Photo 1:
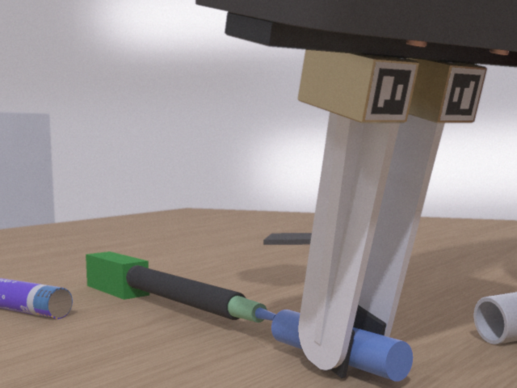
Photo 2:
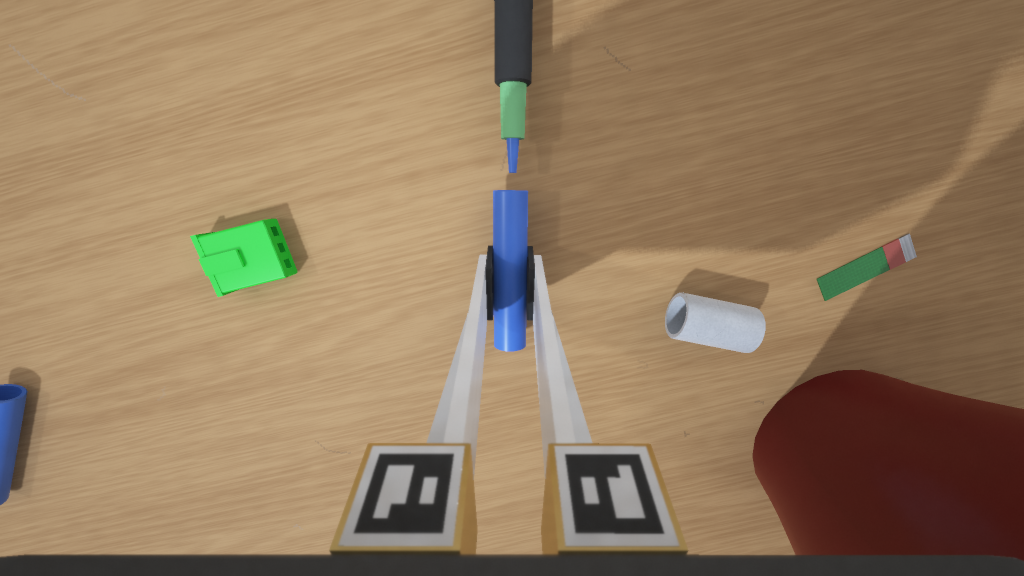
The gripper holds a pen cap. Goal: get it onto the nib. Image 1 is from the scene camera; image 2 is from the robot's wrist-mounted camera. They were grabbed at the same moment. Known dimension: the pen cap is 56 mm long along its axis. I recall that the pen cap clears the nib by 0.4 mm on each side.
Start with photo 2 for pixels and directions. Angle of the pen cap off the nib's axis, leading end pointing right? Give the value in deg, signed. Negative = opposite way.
0
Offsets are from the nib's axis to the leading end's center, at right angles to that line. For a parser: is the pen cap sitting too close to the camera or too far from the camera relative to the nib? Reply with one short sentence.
It is too far from the camera.
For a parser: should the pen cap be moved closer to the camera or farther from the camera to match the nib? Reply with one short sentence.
It should be moved closer to the camera.
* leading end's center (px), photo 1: [283, 325]
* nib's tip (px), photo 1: [276, 317]
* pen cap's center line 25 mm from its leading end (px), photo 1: [330, 339]
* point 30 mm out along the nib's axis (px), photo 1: [330, 334]
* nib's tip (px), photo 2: [512, 172]
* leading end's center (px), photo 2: [510, 190]
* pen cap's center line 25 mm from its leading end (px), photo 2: [510, 263]
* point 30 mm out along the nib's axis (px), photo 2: [512, 263]
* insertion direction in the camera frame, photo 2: [0.00, -0.97, -0.25]
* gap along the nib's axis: 0.56 cm
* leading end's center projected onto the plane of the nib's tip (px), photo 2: [510, 173]
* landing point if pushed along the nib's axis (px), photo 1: [274, 322]
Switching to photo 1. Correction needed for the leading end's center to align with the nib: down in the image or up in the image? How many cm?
0.19 cm up
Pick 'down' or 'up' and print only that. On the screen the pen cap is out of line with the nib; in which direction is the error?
down
